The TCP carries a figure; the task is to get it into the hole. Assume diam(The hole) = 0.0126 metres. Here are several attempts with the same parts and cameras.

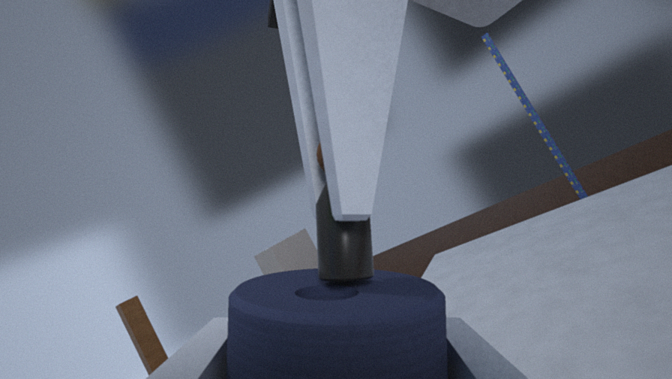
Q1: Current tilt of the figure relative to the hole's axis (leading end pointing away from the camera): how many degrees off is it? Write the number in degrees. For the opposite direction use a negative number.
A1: -6
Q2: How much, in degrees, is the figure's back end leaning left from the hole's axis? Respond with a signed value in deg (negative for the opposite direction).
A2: 3
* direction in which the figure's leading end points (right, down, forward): [0.05, 0.98, -0.19]
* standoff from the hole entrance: 1.3 mm

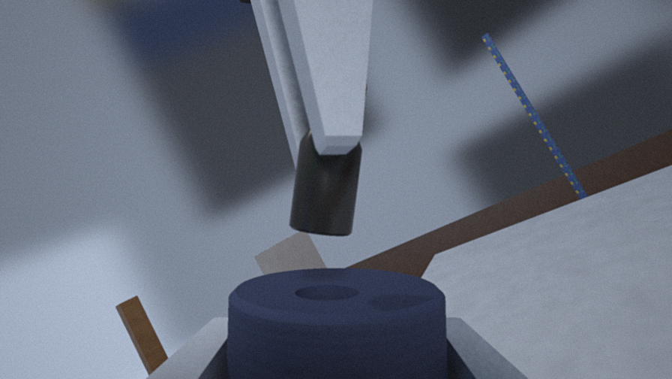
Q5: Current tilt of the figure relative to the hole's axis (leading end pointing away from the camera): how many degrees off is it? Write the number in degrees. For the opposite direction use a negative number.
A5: 4
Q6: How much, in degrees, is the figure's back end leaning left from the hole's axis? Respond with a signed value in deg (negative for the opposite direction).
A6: -7
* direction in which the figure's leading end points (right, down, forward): [-0.13, 0.99, -0.01]
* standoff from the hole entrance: 12.0 mm

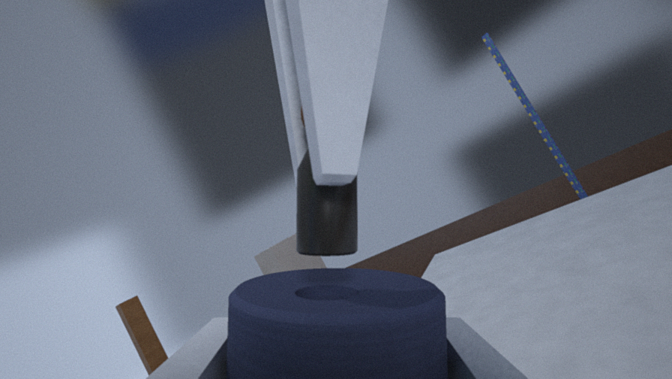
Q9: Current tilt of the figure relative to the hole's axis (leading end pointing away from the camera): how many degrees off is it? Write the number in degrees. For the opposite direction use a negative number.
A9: 0
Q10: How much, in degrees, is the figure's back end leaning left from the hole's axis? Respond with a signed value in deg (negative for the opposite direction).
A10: 0
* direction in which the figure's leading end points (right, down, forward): [0.00, 1.00, -0.08]
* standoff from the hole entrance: 7.6 mm

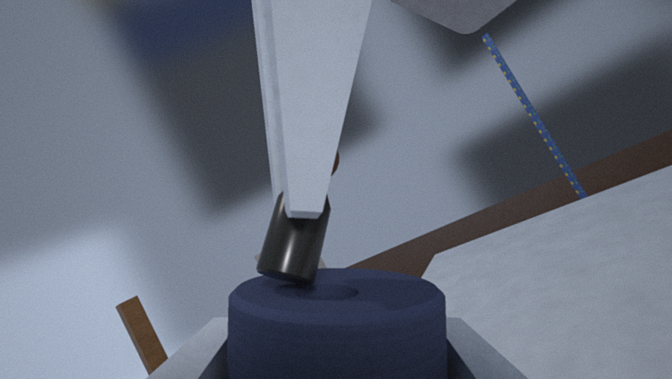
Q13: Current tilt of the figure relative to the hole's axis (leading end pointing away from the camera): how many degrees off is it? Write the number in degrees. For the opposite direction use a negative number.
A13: -17
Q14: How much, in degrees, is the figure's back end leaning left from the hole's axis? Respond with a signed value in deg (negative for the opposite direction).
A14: -13
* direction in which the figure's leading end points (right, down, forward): [-0.20, 0.90, -0.39]
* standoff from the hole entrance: 2.2 mm

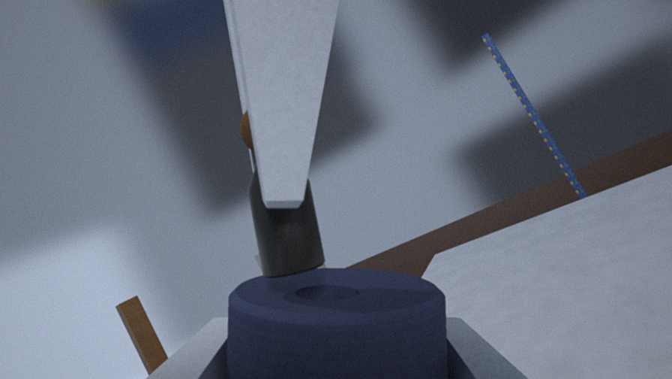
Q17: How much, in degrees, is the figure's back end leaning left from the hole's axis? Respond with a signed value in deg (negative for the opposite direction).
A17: 11
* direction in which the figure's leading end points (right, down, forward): [0.20, 0.98, -0.07]
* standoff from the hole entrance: 4.5 mm

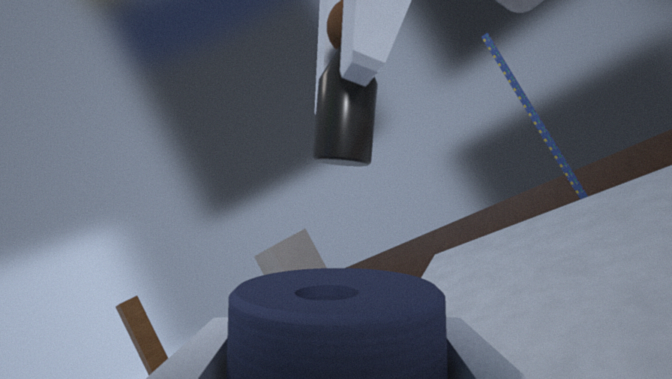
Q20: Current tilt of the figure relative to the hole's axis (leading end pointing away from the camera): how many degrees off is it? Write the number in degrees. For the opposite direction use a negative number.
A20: 4
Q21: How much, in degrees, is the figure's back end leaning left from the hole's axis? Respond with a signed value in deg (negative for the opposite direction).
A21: -5
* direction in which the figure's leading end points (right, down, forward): [-0.09, 1.00, -0.02]
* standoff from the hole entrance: 25.7 mm
